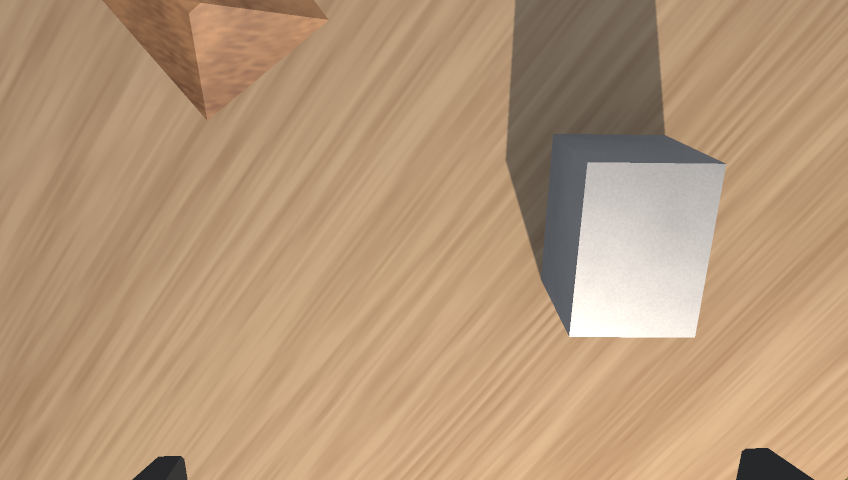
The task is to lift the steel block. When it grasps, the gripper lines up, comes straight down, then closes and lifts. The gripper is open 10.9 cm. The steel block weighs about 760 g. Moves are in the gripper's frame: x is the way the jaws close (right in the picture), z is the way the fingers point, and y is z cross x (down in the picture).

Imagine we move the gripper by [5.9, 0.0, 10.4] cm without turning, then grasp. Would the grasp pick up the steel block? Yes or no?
Yes
